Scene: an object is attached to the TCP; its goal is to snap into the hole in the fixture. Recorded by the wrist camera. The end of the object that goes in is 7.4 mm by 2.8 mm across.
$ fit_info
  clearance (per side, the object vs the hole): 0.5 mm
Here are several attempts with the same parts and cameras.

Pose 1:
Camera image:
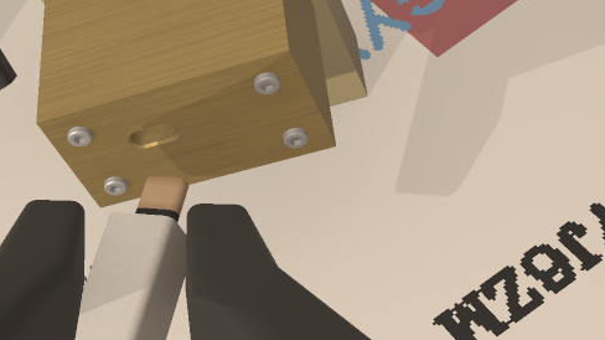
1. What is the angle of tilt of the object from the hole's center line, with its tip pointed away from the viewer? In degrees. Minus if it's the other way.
-10

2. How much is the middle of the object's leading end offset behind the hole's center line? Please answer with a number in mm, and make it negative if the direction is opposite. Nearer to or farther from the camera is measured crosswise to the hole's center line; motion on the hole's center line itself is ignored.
-5

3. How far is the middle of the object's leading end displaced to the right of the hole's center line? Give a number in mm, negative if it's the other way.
+2

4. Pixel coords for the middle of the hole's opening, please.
(154,136)

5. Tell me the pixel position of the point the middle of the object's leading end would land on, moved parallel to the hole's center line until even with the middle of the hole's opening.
(166,118)

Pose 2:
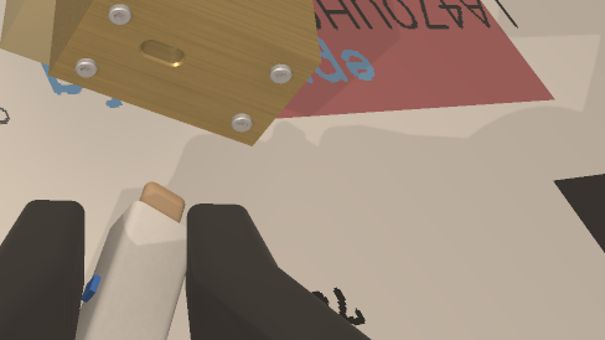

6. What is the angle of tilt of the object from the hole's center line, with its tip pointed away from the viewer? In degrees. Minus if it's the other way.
+5

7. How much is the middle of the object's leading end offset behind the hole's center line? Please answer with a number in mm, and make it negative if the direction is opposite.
-3

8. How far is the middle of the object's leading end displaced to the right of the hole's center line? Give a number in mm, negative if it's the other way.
0

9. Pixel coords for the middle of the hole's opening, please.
(162,53)

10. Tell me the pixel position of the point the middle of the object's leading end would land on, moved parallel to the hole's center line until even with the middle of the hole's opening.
(164,42)

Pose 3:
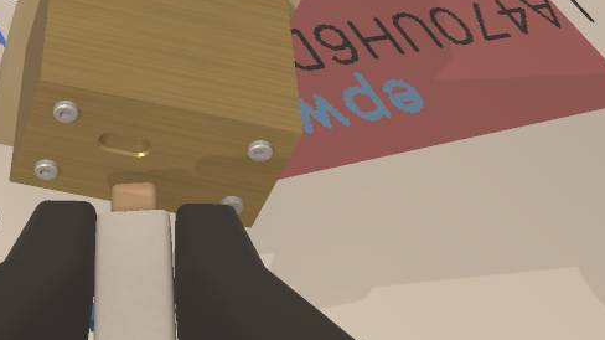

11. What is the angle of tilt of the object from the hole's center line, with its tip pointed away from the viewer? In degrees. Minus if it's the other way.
+1

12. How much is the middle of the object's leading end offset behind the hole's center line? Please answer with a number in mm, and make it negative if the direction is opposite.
0

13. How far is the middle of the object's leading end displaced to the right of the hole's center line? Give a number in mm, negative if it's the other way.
+2

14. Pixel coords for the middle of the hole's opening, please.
(124,144)

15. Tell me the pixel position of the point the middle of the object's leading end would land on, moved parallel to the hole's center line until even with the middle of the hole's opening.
(134,143)

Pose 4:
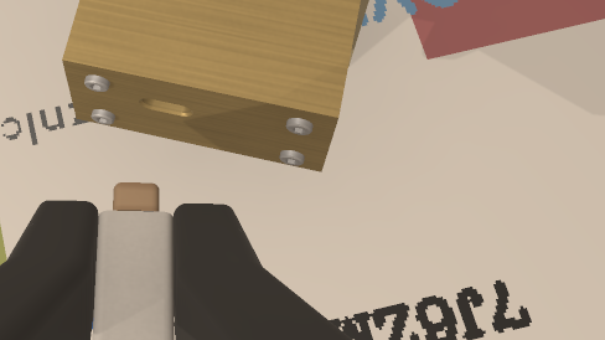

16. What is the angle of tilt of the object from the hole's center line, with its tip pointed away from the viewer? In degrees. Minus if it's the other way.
+24

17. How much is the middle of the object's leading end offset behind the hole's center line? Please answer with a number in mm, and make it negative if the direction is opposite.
0

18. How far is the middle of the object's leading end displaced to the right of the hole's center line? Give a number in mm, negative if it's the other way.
-1

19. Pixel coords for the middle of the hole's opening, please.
(165,107)

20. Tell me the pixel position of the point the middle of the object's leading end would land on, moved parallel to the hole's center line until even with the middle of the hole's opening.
(157,104)

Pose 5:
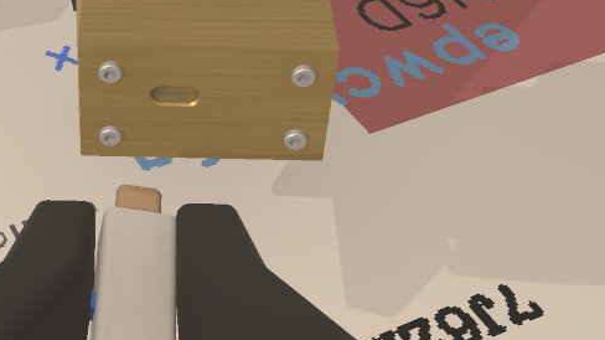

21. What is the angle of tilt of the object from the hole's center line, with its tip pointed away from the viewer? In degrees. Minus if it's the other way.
0

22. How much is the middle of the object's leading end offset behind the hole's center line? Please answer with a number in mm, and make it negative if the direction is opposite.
+1

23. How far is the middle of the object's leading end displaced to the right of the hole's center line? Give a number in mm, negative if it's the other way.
-6

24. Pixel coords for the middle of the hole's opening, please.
(174,96)

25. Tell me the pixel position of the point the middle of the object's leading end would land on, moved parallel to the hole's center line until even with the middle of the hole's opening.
(140,100)

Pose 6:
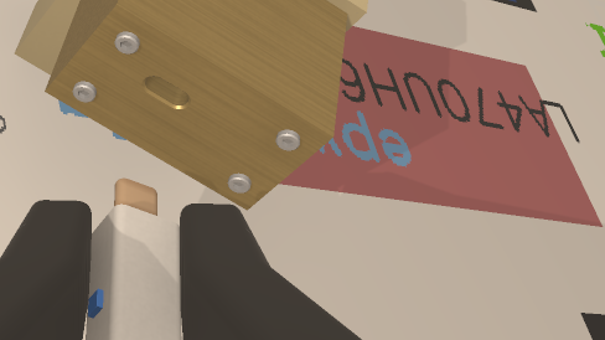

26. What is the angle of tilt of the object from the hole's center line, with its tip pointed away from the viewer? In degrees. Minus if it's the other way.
0

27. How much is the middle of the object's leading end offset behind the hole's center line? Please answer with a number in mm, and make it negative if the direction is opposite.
+2

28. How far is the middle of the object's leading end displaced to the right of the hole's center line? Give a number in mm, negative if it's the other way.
-1

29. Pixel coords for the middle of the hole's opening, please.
(166,92)

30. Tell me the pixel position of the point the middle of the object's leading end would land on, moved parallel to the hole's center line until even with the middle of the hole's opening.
(160,99)

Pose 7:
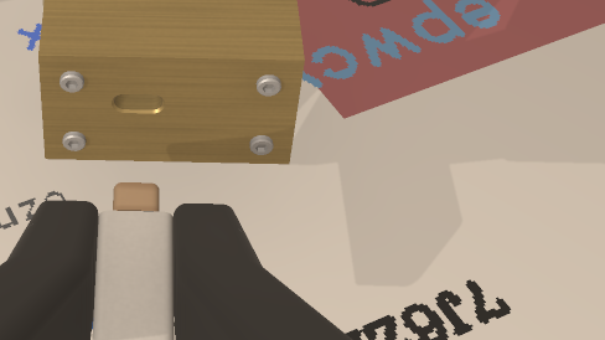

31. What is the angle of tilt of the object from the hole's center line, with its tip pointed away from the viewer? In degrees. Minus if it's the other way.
0

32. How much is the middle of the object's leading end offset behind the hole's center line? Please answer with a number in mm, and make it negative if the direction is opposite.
0

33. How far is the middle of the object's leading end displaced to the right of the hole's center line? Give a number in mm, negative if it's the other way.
0

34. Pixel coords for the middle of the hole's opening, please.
(138,103)

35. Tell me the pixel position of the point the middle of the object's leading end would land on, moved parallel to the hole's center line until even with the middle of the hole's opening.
(138,103)

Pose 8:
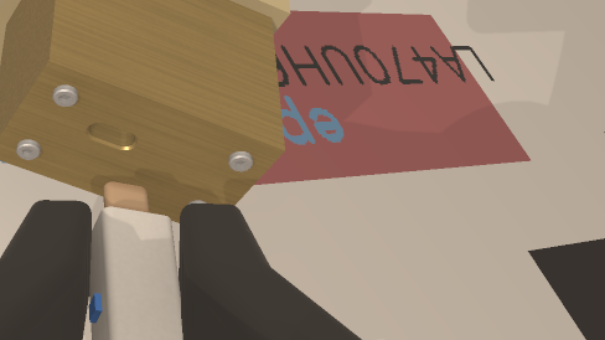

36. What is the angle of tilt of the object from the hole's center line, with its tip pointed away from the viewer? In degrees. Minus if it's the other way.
+2

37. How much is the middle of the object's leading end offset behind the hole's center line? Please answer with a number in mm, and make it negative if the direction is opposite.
-1

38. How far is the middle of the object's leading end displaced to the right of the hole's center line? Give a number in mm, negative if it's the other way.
+2

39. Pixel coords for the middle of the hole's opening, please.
(112,136)

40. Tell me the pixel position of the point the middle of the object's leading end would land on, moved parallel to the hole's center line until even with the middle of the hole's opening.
(126,133)
